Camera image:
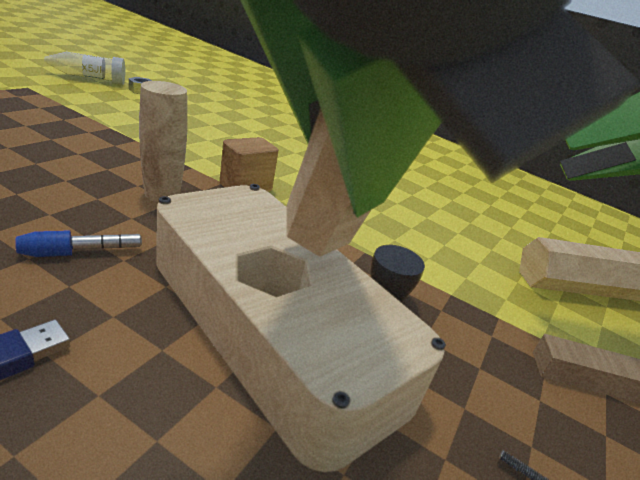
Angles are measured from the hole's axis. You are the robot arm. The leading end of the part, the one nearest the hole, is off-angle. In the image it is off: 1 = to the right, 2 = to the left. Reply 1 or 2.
2

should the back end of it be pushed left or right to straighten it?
left

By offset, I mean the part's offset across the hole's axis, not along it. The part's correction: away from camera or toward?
Toward the camera.

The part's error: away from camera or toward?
Away from the camera.

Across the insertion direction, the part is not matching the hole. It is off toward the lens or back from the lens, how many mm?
Back from the lens, 18.1 mm.

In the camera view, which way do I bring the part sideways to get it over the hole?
To the left

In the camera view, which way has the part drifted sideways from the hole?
To the right

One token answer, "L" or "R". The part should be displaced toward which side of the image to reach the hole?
L

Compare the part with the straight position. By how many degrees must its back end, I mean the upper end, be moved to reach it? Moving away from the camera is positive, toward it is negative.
+26.9°
